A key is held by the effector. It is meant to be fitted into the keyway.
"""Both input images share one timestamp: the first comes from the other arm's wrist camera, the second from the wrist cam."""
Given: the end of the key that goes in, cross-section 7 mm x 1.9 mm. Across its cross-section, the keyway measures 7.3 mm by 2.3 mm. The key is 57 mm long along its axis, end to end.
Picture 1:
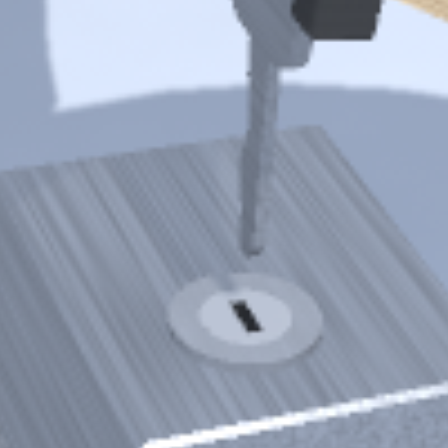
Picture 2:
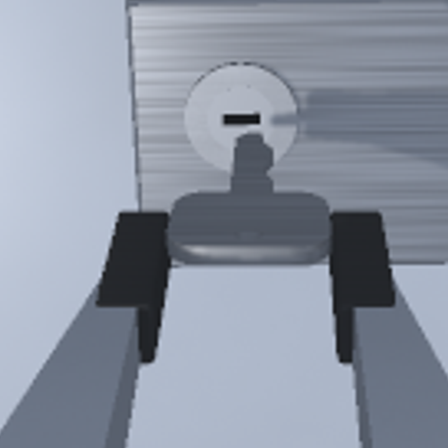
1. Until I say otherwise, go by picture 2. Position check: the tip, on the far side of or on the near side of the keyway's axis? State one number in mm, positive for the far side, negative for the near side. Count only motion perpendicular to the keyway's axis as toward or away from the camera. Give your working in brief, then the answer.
Picture 2: tip at (255, 137), keyway at (241, 119)
Picture 1: tip at (248, 252), keyway at (245, 316)
Let g be the gap along the axis, d the offset away from picture 2's camera, and s the offset to the right in picture 2
s ≈ 3.0 mm
In picture 2 it looks 3.0 mm out along the axis: 0.28 g + 0.96 d - 0.02 s = 3.0
In picture 1 it looks 8.9 mm out along the axis: 0.81 g + 0.18 d + 0.55 s = 8.9
Solving: g = 8.8 mm, d = 0.6 mm
So: 0.6
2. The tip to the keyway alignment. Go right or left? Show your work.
Tip at (255, 137), keyway at (241, 119)
Gap along the axis ≈ 8.8 mm
Pushed straight in, it lands at (256, 124)
Its miss has a component of 15.4 px right
Scale that way ≈ 5.23 px/mm
Offset = 15.4 / 5.23 = 2.9 mm
So: Left
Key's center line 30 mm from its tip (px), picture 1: (264, 64)
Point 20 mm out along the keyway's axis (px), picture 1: (255, 196)
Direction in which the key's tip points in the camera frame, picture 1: [-0.09, 0.87, 0.48]
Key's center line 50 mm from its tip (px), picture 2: (249, 238)
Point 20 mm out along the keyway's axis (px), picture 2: (237, 150)
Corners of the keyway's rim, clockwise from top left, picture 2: (221, 113), (260, 113), (260, 124), (222, 125)
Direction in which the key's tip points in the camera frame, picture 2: [0.00, -0.35, 0.94]
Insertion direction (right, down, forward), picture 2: [0.00, -0.35, 0.94]
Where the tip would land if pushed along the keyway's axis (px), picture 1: (244, 303)
